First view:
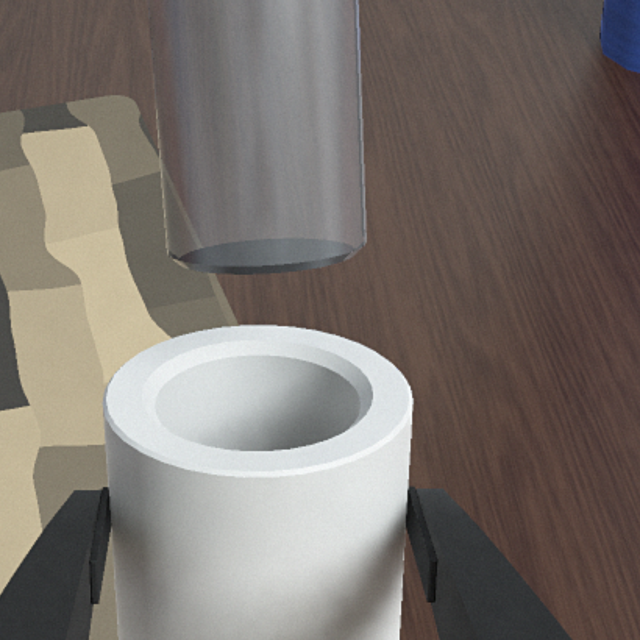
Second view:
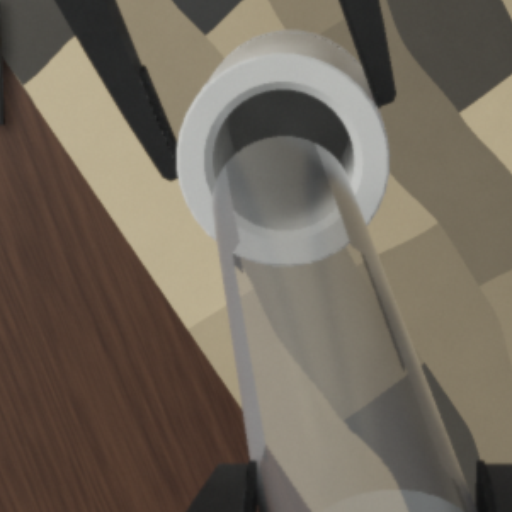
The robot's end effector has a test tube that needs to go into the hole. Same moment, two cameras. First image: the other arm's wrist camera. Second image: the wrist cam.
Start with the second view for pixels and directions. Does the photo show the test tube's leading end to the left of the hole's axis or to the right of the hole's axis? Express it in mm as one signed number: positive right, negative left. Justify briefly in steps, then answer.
Tip at (281, 201), hole at (283, 162)
Gap along the axis ≈ 13.8 mm
Pushed straight in, it lands at (284, 185)
Its miss has a component of 0.6 px right
Scale that way ≈ 6.67 px/mm
Offset = 0.6 / 6.67 = 0.1 mm
Answer: 0.1
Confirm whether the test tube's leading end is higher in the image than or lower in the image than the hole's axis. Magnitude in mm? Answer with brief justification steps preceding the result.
Tip at (281, 201), hole at (283, 162)
Gap along the axis ≈ 13.8 mm
Pushed straight in, it lands at (284, 185)
Its miss has a component of 23.8 px toward the bottom of the picture
Scale that way ≈ 6.64 px/mm
Offset = 23.8 / 6.64 = 3.6 mm
Answer: 3.6 mm lower
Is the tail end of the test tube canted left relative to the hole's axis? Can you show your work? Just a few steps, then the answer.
Tip at (281, 201)
50 mm back along its center line: (322, 355)
If it were straight, that would be at (269, 278)
The difference has a component of 51.9 px right
At about 8.85 px/mm, that's 51.9 / 8.85 = 5.9 mm
Its tail end leans asin(5.9 / 50) = 7° that way, so its tip points left
Answer: no
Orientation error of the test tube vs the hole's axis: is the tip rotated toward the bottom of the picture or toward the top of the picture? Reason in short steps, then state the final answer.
Tip at (281, 201)
50 mm back along its center line: (322, 355)
If it were straight, that would be at (269, 278)
The difference has a component of 80.2 px toward the bottom of the picture
At about 8.59 px/mm, that's 80.2 / 8.59 = 9.3 mm
Its tail end leans asin(9.3 / 50) = 11° that way, so its tip points toward the top of the picture
Answer: up
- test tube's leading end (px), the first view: (267, 255)
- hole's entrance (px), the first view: (257, 391)
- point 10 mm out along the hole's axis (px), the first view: (257, 304)
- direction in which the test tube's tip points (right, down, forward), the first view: [0.06, 0.95, 0.32]
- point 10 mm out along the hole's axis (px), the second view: (281, 172)
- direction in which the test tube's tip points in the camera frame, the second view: [-0.14, -0.45, 0.88]
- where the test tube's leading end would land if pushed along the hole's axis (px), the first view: (267, 376)
